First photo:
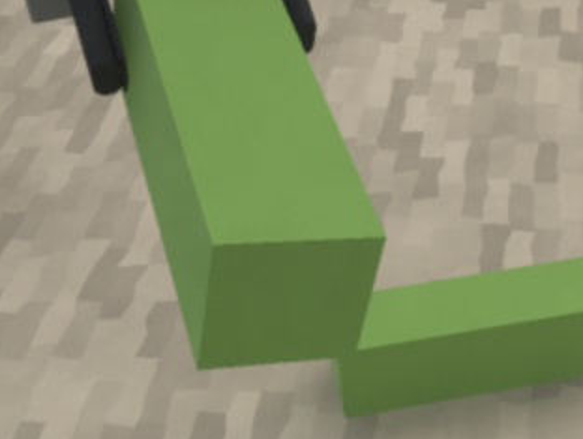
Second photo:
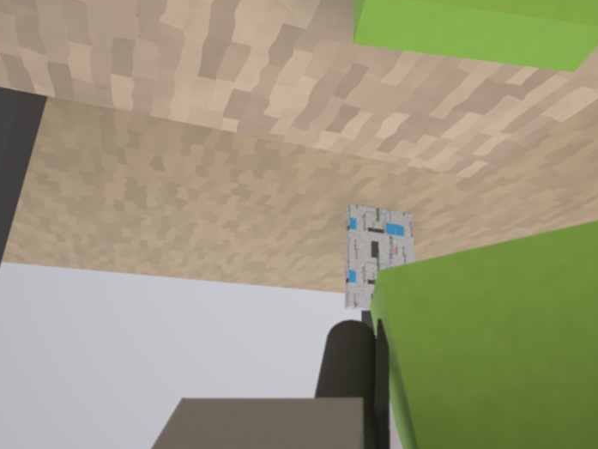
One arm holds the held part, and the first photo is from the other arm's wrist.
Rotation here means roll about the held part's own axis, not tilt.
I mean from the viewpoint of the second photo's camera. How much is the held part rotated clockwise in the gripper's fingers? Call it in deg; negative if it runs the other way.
-12.7
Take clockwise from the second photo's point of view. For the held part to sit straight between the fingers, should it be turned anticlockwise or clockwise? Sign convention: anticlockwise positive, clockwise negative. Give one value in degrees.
-12.7
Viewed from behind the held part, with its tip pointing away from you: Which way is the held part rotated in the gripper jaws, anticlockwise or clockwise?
anticlockwise
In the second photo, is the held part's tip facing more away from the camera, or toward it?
away
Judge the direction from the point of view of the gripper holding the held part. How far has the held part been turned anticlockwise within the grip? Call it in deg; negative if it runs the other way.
+12.7
